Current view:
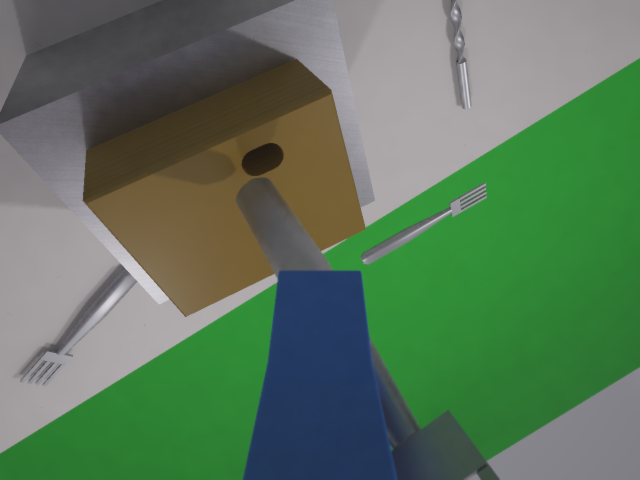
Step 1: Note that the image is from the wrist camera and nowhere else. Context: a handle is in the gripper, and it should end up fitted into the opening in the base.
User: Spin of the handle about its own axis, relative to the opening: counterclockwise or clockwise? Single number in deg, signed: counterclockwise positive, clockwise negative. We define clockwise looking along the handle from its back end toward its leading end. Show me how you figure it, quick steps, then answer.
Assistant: Across its leading end, its midline runs from (241, 195) to (261, 180)
Matched to the opening, that would run from (240, 193) to (262, 182)
So it's rolled about 11° counterclockwise
=> 11
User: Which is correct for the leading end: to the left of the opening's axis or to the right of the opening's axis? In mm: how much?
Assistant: Left, 8.1 mm
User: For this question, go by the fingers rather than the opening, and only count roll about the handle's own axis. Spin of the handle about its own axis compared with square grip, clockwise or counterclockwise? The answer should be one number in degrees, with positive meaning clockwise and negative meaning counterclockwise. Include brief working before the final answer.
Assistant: Across its leading end, its midline runs from (241, 195) to (261, 180)
Square in the fingers, that would run from (239, 190) to (262, 185)
So it's rolled about 27° counterclockwise
=> -27
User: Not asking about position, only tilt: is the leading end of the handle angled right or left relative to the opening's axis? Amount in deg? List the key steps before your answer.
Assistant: Leading end at (251, 187)
50 mm back along its center line: (310, 282)
If it were straight, that would be at (300, 288)
The difference has a component of 11.5 px right
At about 3.91 px/mm, that's 11.5 / 3.91 = 2.9 mm
Its back end leans asin(2.9 / 50) = 3° that way, so its leading end points left
=> Left, 3°
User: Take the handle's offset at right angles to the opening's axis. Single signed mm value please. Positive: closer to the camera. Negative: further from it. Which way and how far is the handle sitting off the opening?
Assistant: -2.9
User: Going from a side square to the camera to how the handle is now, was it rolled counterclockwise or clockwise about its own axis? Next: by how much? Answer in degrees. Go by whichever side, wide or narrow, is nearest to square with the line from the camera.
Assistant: Counterclockwise, 6°
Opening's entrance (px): (262, 159)
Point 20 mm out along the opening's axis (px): (280, 189)
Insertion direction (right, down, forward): [-0.37, -0.60, 0.71]
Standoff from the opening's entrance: 7.7 mm
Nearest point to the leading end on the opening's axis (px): (269, 170)
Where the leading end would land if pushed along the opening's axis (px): (245, 176)
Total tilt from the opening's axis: 3°
